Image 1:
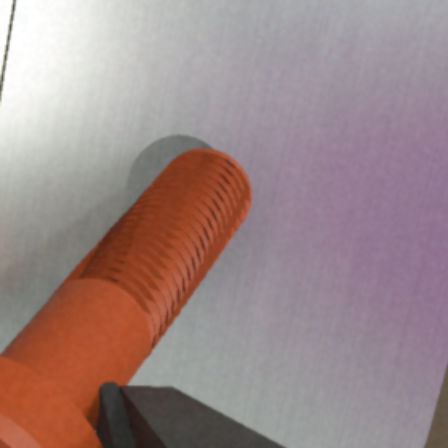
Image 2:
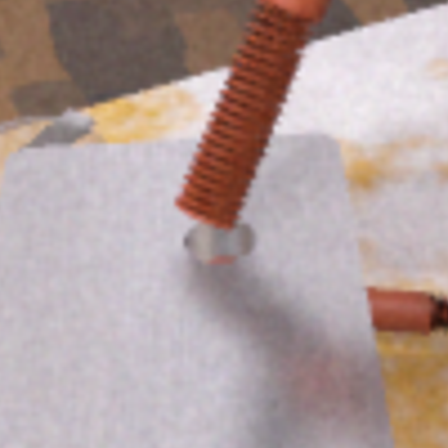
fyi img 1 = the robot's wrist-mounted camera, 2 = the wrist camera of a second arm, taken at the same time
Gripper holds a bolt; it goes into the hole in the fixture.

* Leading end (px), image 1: (206, 191)
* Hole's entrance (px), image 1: (177, 186)
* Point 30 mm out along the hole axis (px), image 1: (246, 224)
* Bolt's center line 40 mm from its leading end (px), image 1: (56, 380)
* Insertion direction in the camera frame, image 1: [-0.05, -0.30, 0.95]
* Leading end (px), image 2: (204, 216)
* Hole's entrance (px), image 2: (220, 240)
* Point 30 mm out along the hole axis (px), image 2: (211, 55)
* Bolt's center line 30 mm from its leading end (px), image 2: (286, 15)
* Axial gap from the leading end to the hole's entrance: 5 mm
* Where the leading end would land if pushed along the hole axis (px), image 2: (206, 242)
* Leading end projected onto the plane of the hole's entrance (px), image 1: (197, 186)
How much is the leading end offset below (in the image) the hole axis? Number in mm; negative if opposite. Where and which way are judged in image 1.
0
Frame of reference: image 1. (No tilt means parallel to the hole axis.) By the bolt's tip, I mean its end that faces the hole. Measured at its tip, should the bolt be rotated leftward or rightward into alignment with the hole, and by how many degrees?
Leftward, 28°
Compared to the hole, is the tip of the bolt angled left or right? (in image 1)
Right.
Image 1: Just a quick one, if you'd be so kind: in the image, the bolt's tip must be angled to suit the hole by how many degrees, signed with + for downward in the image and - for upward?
+16°
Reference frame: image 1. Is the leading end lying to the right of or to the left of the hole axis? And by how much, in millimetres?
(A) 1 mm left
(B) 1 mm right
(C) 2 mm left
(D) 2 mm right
D
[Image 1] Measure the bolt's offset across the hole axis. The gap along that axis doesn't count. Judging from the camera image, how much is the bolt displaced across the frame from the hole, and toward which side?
2 mm toward the right
